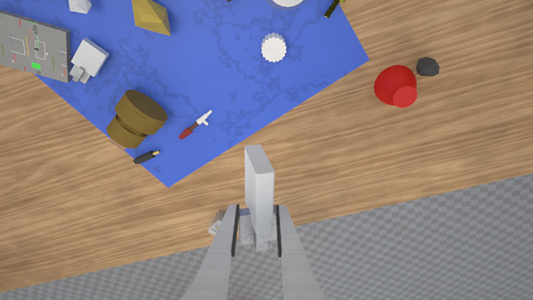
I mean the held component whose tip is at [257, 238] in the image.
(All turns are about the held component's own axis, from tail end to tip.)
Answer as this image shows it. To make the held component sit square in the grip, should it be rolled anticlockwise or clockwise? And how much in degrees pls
Clockwise, 13.7 degrees

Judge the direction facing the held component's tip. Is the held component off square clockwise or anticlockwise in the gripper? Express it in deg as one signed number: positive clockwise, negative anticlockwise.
13.7

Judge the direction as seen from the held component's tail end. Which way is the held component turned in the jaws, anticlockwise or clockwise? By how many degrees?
Anticlockwise, 13.7 degrees

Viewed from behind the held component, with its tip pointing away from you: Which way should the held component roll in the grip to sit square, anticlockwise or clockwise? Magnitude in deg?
Clockwise, 13.7 degrees
